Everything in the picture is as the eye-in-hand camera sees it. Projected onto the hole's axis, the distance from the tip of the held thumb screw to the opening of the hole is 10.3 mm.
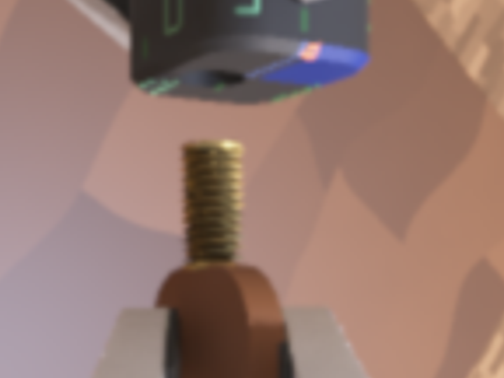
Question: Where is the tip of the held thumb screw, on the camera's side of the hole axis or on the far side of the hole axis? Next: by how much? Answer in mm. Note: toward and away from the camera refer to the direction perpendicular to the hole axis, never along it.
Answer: Unclear from this view: somewhere between 9 mm to the camera's side and 2 mm to the far side. A closer look or another angle would help.
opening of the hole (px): (211, 78)
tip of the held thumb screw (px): (211, 145)
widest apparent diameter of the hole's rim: 71 px
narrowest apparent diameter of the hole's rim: 17 px
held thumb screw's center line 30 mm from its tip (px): (213, 338)
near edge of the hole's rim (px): (211, 70)
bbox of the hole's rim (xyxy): [176, 70, 246, 86]
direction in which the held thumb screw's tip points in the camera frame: [-0.01, -1.00, 0.01]
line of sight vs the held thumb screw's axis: 80°
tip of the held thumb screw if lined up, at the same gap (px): (211, 145)
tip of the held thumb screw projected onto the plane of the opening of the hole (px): (211, 78)
